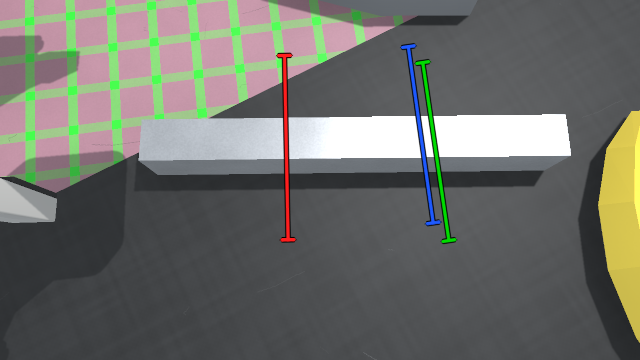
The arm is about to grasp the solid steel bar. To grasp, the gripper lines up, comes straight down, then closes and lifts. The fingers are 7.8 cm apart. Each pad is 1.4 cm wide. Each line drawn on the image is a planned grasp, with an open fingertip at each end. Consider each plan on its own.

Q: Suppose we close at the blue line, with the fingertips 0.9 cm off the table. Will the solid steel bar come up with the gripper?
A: Yes.

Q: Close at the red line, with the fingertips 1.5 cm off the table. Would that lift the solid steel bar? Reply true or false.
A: true

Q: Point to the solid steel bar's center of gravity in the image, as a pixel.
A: (352, 146)
